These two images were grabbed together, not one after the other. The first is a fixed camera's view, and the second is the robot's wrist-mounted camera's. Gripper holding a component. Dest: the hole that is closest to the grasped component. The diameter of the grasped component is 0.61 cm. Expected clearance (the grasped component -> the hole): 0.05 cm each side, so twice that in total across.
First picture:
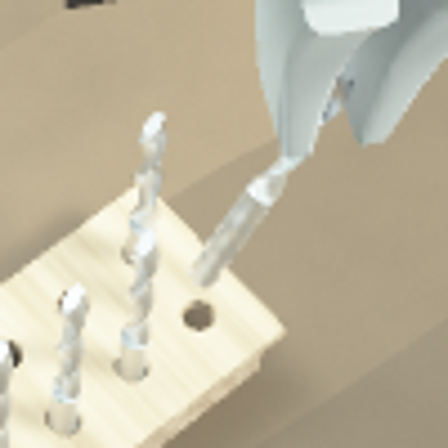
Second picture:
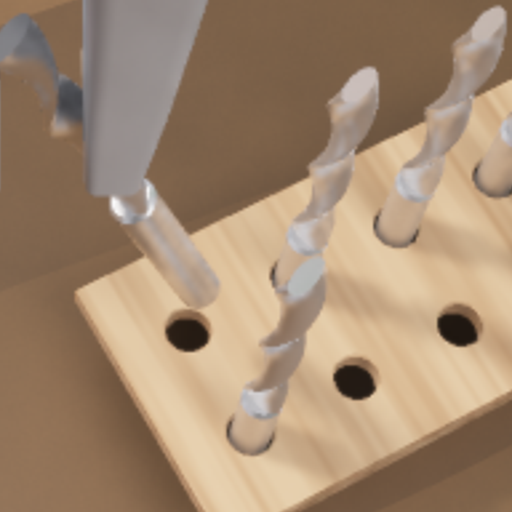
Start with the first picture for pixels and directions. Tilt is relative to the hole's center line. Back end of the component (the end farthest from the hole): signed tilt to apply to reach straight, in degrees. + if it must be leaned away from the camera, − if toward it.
-11°

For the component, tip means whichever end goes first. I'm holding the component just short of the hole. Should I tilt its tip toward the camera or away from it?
Away from the camera.

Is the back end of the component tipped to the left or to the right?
right
